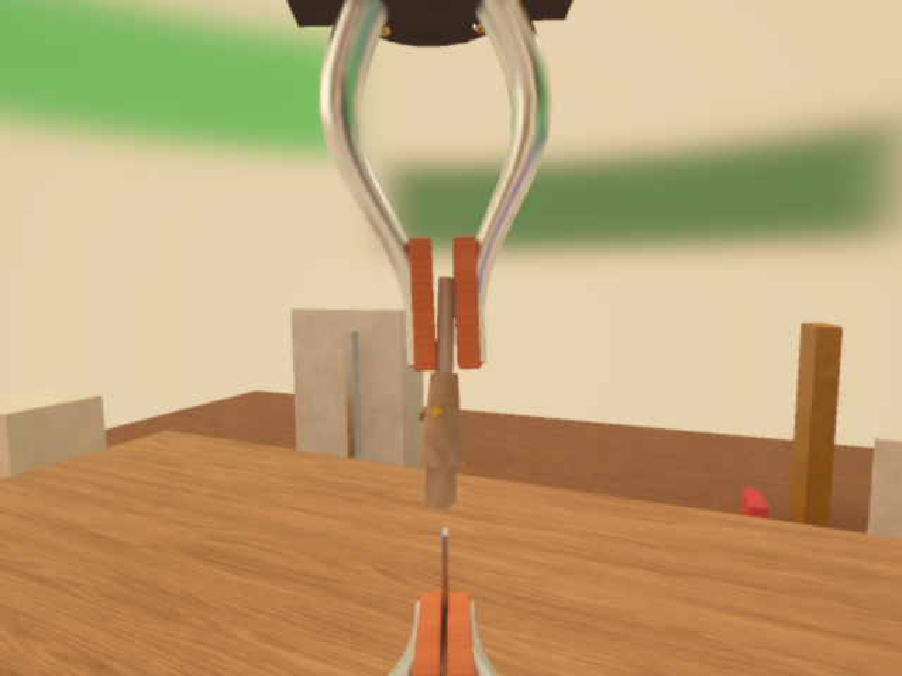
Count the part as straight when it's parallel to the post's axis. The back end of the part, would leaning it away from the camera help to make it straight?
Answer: No
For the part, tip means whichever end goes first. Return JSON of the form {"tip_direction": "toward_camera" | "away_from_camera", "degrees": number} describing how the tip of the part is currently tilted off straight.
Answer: {"tip_direction": "toward_camera", "degrees": 9}
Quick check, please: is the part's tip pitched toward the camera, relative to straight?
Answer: Yes
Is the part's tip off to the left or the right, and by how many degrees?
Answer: The left, 2°
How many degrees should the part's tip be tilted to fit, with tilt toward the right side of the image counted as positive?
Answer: 2°
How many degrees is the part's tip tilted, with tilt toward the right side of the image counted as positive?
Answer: -2°
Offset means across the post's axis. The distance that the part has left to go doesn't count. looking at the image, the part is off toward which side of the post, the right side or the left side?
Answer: the left side
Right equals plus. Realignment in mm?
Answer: 1 mm
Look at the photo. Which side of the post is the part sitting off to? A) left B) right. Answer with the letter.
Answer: A
